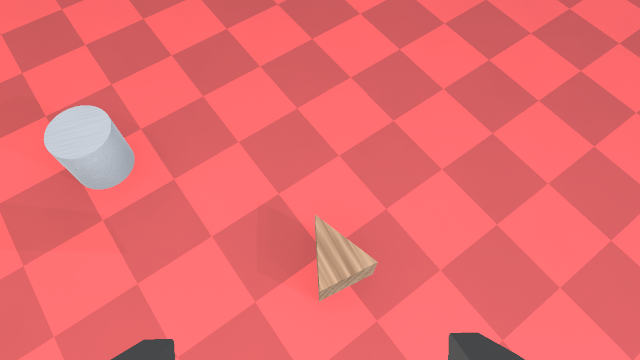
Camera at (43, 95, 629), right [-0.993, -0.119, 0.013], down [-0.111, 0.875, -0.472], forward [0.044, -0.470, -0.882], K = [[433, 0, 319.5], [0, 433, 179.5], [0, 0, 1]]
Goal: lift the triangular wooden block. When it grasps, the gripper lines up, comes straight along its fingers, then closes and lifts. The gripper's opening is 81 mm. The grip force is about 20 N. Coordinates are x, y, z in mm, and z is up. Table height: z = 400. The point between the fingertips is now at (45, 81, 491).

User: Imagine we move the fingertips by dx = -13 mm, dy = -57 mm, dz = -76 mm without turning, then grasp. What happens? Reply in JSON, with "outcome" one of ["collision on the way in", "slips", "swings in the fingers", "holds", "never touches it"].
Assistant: {"outcome": "holds"}

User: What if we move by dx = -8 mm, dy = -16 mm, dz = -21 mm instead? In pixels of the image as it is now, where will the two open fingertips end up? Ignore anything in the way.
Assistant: (227, 321) and (454, 316)

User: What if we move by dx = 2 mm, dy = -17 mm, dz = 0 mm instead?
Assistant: (182, 302) and (439, 297)
